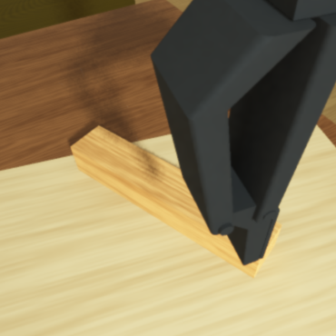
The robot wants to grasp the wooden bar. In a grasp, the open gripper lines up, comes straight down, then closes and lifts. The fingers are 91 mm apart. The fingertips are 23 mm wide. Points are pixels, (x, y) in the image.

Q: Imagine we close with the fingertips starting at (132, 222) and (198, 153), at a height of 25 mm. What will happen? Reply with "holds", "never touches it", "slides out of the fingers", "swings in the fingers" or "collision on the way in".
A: holds
